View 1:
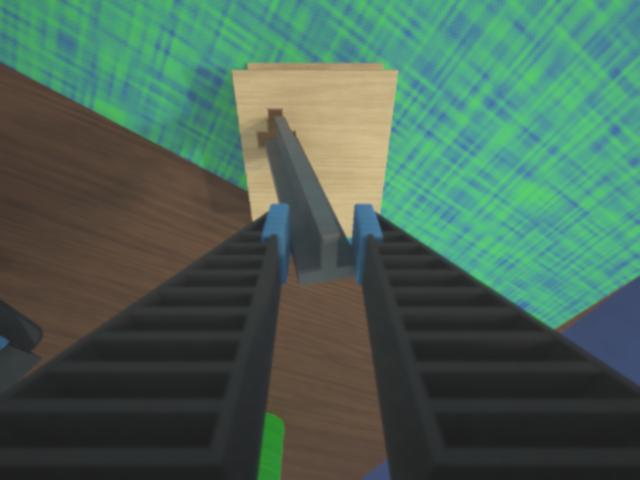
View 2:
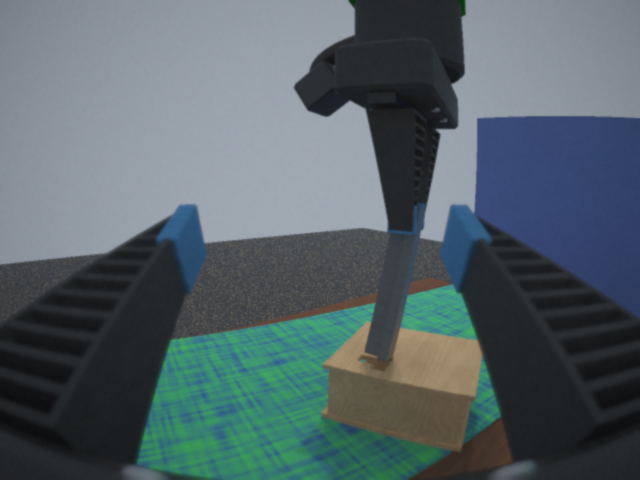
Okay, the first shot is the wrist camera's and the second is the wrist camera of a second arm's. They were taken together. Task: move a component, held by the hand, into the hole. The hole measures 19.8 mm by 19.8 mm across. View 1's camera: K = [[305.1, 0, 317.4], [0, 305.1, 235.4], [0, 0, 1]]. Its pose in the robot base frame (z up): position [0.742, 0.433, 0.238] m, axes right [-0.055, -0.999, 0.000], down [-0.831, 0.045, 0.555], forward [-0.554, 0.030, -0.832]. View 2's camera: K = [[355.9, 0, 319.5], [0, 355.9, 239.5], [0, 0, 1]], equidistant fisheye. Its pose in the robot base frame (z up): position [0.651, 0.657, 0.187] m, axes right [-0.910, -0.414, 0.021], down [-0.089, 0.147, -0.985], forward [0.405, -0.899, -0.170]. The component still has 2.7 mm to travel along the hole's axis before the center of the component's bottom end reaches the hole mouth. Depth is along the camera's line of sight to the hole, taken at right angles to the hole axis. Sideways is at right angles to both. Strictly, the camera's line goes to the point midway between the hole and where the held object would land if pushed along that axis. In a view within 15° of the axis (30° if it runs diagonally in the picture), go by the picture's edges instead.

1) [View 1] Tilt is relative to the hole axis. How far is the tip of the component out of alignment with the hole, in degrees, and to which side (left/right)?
14 degrees, left
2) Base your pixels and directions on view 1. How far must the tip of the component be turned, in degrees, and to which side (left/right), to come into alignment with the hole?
14 degrees, right
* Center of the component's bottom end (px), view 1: (280, 133)
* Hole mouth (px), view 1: (275, 129)
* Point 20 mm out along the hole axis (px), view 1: (270, 140)
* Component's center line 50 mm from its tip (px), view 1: (298, 178)
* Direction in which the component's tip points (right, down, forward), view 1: [-0.23, -0.61, 0.76]
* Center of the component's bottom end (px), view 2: (377, 355)
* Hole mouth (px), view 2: (373, 360)
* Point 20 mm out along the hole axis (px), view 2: (376, 333)
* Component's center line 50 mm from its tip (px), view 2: (394, 281)
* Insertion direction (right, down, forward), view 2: [-0.02, 0.99, 0.17]
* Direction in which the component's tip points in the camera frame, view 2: [-0.20, 0.98, 0.00]
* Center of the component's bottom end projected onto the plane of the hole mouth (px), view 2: (376, 359)
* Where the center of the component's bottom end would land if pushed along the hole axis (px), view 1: (281, 131)
